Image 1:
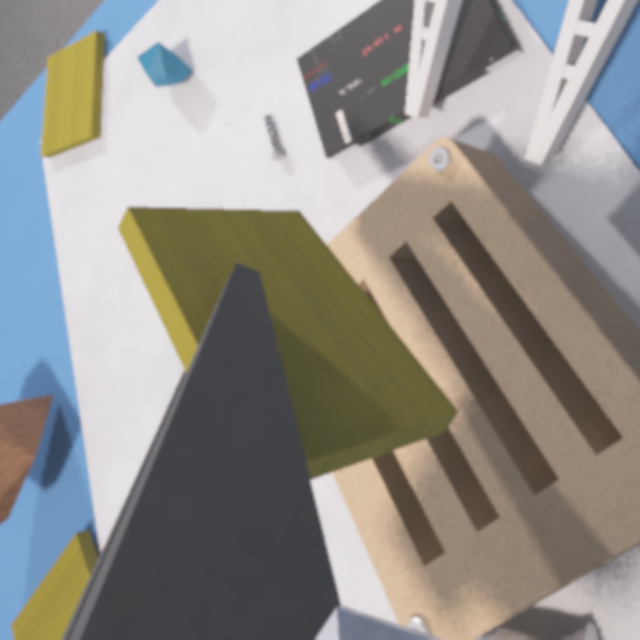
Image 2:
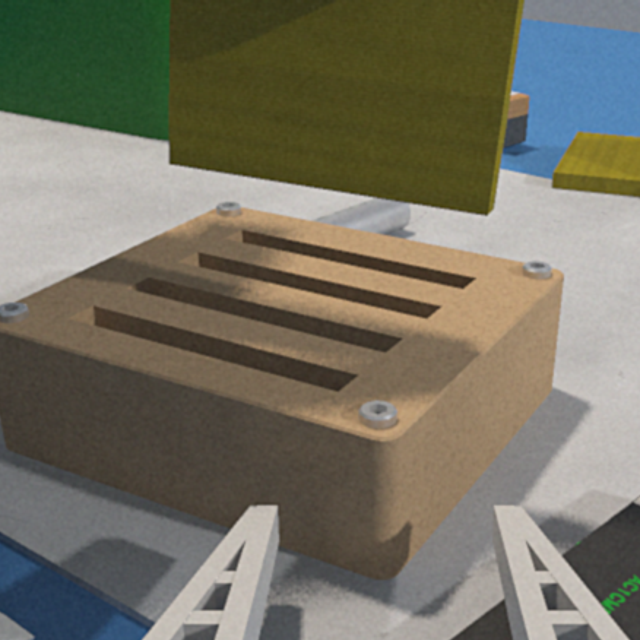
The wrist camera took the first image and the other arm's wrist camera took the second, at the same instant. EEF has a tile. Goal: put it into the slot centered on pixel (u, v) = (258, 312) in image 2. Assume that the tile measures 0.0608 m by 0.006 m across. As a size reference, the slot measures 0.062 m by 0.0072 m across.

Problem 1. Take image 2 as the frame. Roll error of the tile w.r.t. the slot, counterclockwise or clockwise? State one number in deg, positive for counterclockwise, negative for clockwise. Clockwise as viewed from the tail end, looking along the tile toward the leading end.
12
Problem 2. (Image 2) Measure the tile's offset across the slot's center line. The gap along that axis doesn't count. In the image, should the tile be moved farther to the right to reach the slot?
No
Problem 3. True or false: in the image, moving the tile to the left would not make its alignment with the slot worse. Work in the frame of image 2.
True
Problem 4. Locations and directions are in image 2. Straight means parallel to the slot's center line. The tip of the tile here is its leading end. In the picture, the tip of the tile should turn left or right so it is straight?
right
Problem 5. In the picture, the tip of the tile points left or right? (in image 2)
left
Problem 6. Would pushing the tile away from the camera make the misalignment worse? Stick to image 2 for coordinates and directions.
No
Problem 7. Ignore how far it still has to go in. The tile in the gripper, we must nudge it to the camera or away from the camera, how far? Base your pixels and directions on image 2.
Away from the camera, 7 mm.
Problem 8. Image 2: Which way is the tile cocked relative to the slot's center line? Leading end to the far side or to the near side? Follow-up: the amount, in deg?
6 deg to the near side
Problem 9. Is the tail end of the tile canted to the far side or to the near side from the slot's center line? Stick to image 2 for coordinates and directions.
far side
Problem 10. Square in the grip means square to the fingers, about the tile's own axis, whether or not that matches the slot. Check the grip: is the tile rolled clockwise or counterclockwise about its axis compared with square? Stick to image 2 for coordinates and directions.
clockwise
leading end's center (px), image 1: (362, 306)
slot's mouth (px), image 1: (463, 354)
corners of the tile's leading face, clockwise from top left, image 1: (300, 210), (459, 411), (444, 432), (290, 228)
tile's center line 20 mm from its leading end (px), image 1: (298, 313)
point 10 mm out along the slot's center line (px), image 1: (443, 357)
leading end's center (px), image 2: (327, 187)
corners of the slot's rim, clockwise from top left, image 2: (126, 288), (148, 277), (403, 338), (385, 353)
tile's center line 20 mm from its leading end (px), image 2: (336, 71)
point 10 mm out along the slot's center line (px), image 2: (255, 265)
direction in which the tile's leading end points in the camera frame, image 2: [-0.10, 0.90, 0.42]
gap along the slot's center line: 27 mm
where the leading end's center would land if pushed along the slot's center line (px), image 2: (330, 324)
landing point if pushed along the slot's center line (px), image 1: (422, 303)
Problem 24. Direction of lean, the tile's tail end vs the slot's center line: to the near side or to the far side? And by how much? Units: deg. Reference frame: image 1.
8 deg to the far side
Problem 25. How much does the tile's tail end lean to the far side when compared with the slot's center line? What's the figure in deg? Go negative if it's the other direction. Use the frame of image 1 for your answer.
8
